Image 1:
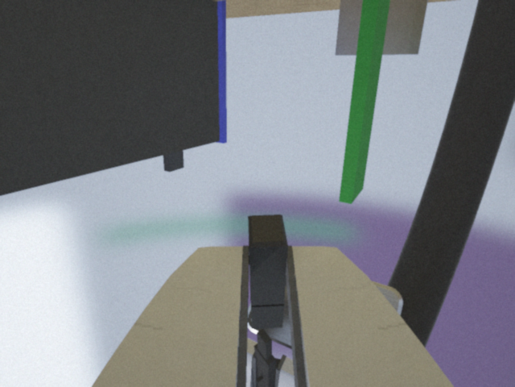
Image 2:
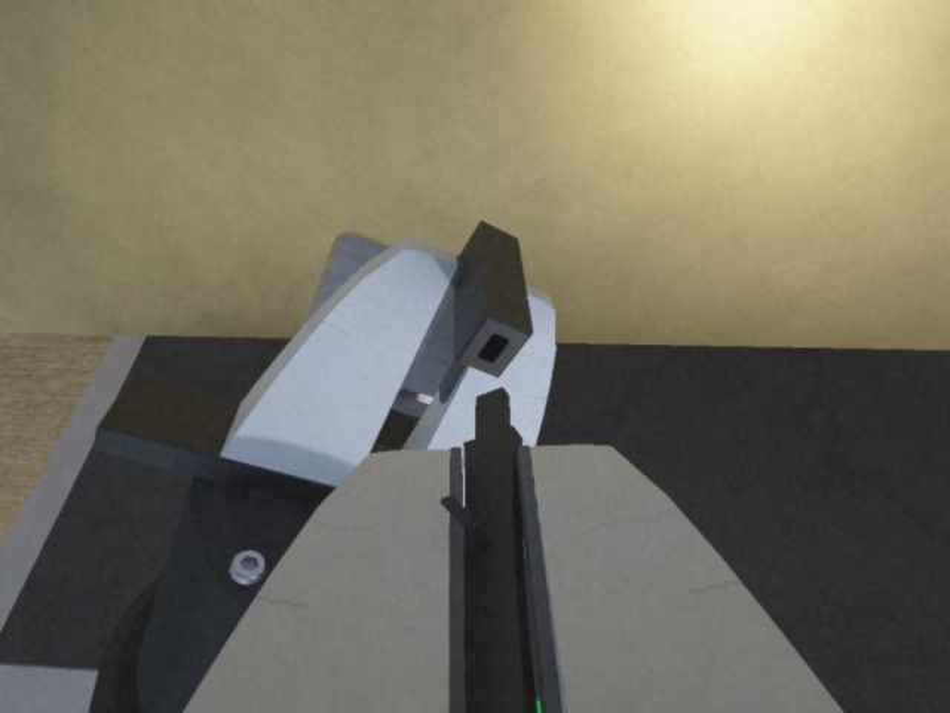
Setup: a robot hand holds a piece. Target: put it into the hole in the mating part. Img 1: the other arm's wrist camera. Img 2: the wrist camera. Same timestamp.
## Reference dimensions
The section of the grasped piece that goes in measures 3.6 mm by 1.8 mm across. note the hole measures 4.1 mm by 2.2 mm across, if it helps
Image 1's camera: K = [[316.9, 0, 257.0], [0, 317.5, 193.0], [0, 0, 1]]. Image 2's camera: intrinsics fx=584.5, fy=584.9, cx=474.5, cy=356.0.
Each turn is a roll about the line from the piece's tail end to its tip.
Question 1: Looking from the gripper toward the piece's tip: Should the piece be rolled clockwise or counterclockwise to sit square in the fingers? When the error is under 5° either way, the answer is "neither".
Clockwise

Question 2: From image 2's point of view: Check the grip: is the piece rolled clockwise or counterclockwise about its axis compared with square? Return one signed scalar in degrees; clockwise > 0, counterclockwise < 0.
-28

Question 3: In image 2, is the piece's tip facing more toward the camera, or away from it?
Away

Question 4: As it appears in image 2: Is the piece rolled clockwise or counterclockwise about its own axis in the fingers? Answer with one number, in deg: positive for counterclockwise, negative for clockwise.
28
